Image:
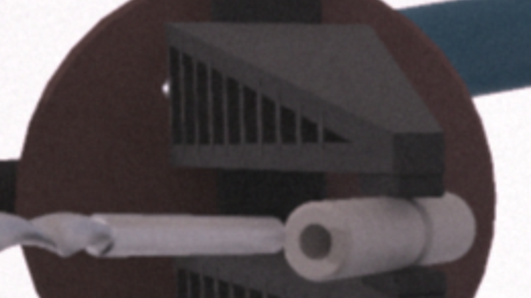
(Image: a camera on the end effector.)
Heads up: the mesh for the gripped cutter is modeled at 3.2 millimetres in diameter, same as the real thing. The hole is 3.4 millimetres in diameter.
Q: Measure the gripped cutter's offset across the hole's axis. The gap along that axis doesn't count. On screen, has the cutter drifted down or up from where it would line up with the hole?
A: Up
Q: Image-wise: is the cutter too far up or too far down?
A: Too far up
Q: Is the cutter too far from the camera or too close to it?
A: Too far from the camera, by 2.4 mm.
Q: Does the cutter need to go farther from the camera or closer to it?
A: Closer to the camera, by 2.4 mm.
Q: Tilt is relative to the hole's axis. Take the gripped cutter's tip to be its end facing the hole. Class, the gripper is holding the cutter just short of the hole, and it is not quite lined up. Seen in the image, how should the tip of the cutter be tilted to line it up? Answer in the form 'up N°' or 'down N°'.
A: up 3°
